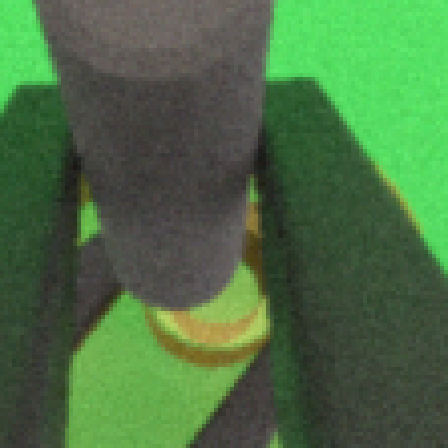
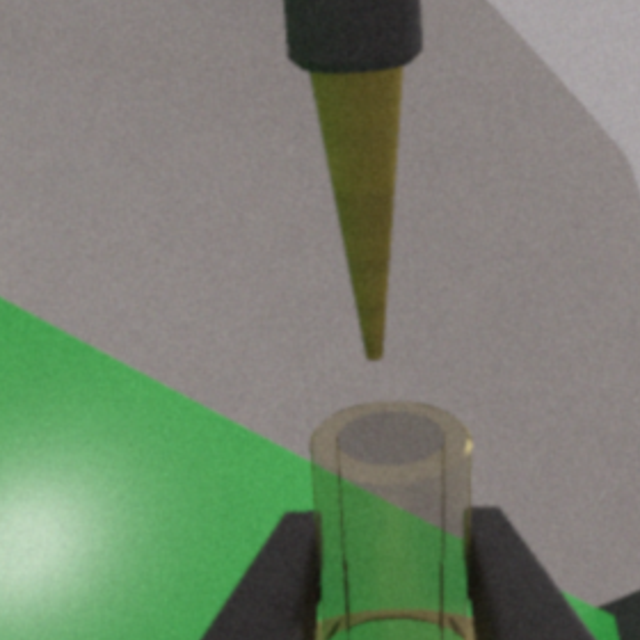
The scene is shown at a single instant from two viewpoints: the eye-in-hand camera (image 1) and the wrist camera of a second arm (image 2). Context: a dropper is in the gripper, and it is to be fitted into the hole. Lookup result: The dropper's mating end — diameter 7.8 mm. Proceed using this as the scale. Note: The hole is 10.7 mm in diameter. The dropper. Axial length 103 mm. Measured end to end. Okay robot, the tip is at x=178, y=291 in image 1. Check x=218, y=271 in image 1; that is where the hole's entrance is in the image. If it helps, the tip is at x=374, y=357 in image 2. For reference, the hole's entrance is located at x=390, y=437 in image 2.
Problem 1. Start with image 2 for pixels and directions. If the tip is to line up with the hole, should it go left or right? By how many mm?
Right, 1.3 mm
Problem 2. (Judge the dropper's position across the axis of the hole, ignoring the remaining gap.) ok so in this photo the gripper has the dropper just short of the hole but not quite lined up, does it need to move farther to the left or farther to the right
farther to the right
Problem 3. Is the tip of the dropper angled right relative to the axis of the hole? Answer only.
Yes
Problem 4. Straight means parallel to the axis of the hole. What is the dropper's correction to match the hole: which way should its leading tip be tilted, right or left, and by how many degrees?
Left, 2 degrees
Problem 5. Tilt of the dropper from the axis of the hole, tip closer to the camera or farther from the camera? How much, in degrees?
Closer, 1°
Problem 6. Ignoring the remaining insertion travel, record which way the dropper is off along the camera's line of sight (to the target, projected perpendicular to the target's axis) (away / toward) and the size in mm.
Toward, 5.0 mm
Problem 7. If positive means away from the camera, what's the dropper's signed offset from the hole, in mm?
-5.0 mm
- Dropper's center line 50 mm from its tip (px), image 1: x=171, y=190
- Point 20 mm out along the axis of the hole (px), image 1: x=223, y=244
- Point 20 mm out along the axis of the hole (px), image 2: x=385, y=244
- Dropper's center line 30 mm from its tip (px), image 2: x=353, y=19
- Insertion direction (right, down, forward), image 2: [0.03, 0.88, 0.47]
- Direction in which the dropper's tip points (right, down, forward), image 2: [0.06, 0.89, 0.46]
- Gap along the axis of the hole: 11.2 mm
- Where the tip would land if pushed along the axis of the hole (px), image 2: x=377, y=464
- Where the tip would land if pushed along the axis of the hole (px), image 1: x=178, y=303
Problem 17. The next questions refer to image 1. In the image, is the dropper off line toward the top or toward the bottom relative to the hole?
Toward the bottom
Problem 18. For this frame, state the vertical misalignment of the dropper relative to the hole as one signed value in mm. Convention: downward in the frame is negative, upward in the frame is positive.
-3.2 mm
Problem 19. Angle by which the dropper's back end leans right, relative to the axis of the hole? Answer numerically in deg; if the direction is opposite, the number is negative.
-1
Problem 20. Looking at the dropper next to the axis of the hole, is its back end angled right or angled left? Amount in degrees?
Left, 1°
